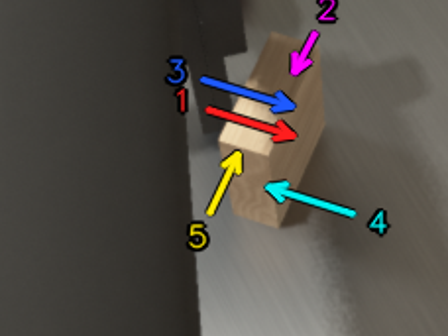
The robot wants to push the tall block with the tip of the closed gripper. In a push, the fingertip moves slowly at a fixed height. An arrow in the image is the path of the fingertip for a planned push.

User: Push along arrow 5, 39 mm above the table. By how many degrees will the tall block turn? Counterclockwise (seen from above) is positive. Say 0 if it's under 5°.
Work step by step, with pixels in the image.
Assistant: The push goes from (210, 212) to (238, 154).
In the image, it goes mostly up.
The center of mass is at (275, 132). Projected to the push's height, it's at (274, 126).
The push's line passes left of the center of mass.
Pushing up, left of the center of mass, turns it clockwise.
Answer: -6
